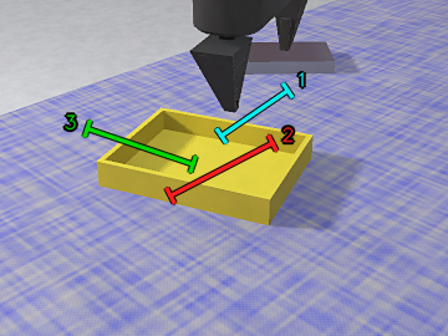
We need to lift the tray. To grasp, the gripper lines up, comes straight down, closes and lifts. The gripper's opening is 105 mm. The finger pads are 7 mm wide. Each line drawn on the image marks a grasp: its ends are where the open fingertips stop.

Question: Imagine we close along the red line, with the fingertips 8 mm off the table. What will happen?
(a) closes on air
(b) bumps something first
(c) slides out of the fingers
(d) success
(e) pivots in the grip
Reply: b
